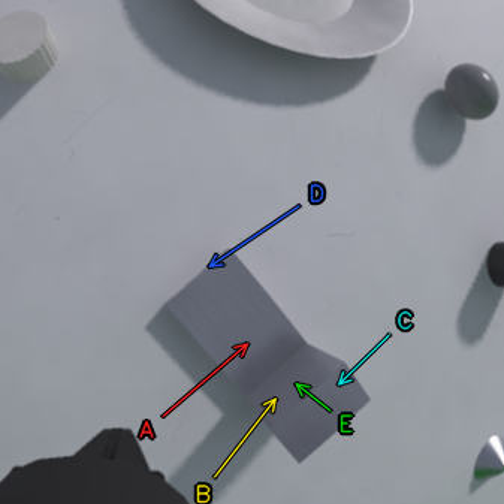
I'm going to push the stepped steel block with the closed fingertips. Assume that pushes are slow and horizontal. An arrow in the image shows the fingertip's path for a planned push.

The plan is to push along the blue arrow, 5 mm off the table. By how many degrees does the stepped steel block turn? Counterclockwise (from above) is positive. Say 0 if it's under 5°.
15
